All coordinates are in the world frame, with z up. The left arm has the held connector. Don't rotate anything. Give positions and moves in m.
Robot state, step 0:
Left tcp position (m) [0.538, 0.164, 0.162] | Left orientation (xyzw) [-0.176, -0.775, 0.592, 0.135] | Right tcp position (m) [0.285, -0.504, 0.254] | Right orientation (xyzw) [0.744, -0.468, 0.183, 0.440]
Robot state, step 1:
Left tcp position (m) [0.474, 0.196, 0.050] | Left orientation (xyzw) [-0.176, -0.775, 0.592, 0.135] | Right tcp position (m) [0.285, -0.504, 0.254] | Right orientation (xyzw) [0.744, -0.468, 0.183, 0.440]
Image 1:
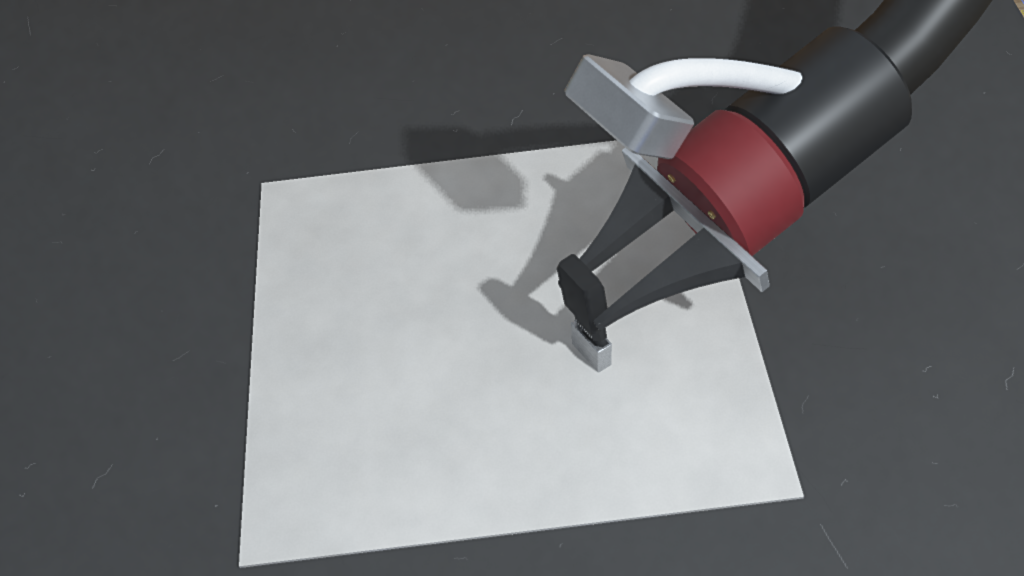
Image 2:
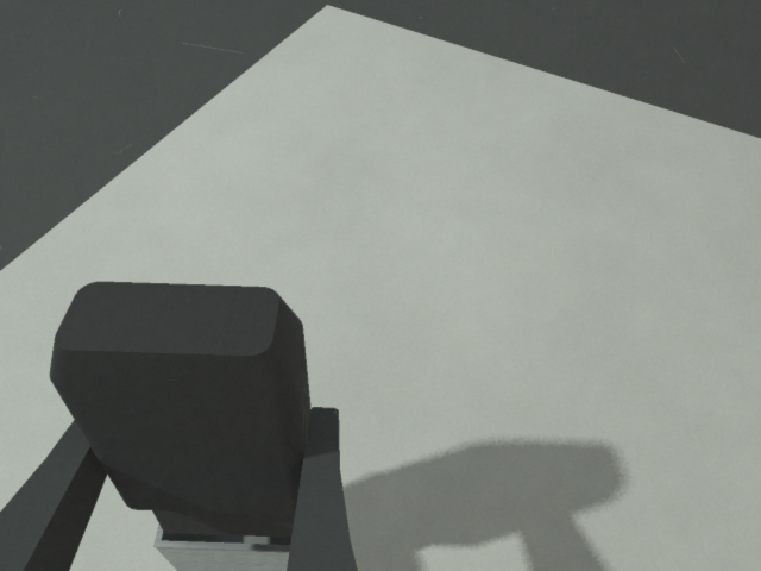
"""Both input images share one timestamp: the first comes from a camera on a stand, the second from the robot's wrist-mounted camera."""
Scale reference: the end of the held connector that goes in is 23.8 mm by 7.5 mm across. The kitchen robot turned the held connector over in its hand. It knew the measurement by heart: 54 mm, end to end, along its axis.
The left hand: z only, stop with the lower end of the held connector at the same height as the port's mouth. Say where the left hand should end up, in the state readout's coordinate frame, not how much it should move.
[0.474, 0.196, 0.046]

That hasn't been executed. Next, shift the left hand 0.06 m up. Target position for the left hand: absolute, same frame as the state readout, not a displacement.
[0.474, 0.196, 0.110]
